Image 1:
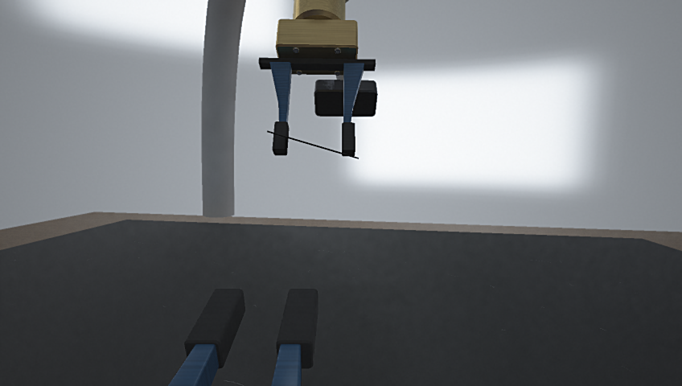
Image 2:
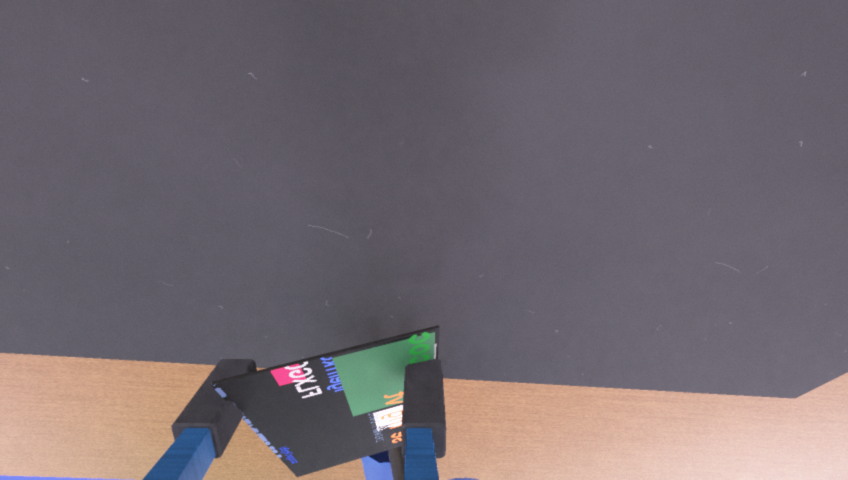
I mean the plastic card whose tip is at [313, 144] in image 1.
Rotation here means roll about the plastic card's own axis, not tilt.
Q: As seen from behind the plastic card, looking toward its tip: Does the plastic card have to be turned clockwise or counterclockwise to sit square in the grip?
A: Clockwise
